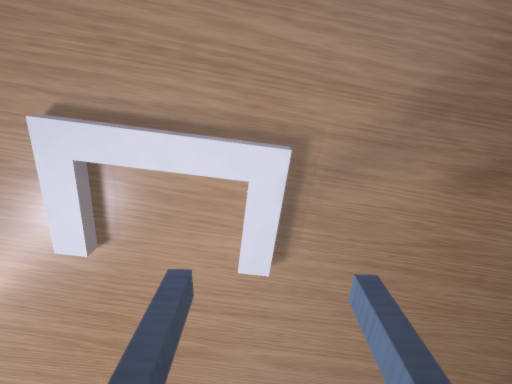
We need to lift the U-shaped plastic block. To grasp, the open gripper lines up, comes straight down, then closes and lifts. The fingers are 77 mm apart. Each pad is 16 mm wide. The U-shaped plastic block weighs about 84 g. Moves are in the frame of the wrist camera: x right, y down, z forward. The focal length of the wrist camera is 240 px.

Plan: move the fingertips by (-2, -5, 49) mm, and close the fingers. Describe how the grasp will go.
The fingers miss it, and close on air.

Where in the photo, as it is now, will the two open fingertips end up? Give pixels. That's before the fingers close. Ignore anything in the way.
(208, 248) and (319, 251)

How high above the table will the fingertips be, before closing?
20 mm

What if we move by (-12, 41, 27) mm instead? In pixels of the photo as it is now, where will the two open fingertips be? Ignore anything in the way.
(185, 333) and (313, 337)

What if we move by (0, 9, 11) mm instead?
(198, 290) and (342, 294)

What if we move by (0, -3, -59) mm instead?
(128, 362) and (446, 371)

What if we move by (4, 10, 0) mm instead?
(202, 302) and (359, 307)

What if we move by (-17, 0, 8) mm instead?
(164, 276) and (311, 280)

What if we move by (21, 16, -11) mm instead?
(233, 326) and (406, 331)
